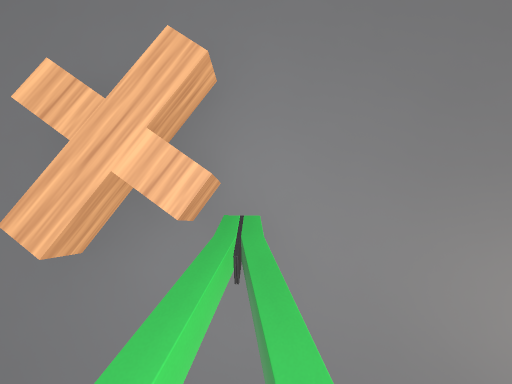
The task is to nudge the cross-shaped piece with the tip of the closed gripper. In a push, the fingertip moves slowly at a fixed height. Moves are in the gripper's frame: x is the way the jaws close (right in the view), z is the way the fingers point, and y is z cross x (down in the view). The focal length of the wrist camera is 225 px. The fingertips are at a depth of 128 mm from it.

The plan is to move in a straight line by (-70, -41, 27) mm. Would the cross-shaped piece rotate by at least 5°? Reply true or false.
false
